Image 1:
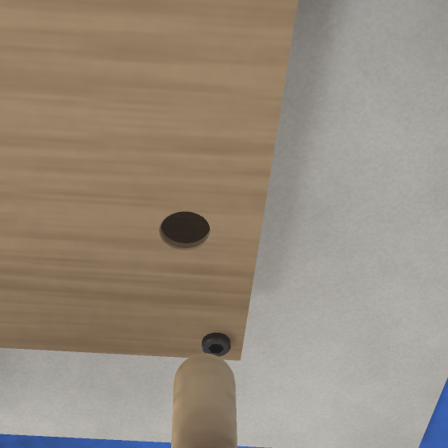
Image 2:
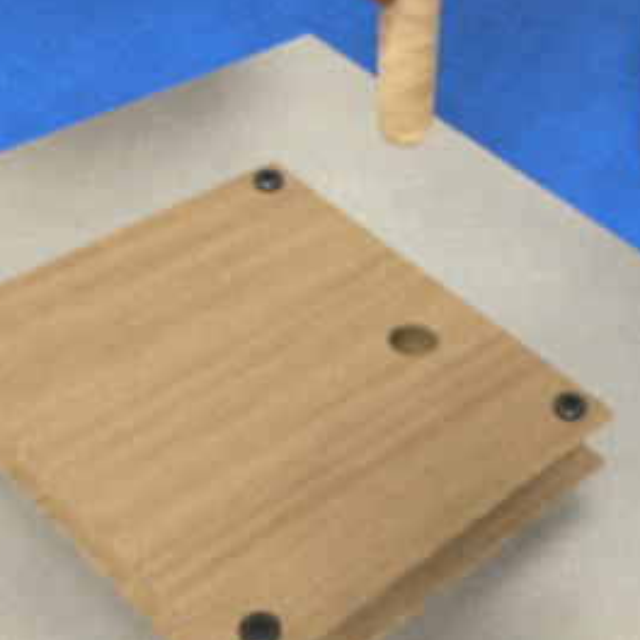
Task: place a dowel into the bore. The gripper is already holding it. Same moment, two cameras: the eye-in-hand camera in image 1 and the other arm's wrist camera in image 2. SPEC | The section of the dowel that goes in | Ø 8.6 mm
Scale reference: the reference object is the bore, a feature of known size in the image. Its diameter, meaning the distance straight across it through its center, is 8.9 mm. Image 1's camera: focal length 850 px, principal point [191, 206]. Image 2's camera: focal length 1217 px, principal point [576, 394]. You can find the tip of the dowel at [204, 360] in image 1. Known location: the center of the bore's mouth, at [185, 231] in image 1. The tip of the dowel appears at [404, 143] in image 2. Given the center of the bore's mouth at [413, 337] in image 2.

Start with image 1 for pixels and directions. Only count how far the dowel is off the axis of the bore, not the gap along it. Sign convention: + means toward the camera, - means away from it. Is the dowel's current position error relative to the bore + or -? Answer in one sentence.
The error is +.
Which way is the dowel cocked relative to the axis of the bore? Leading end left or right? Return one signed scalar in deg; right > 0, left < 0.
0
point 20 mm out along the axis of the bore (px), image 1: [182, 314]
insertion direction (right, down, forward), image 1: [0.02, -0.65, 0.76]
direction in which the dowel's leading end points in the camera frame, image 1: [0.02, -0.65, 0.76]
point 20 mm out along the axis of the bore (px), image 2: [418, 248]
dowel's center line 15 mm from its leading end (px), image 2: [407, 59]
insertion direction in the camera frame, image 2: [-0.13, 0.69, 0.71]
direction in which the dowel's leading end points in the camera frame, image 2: [-0.13, 0.69, 0.71]
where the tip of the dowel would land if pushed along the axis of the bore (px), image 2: [398, 307]
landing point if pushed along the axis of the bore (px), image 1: [205, 201]
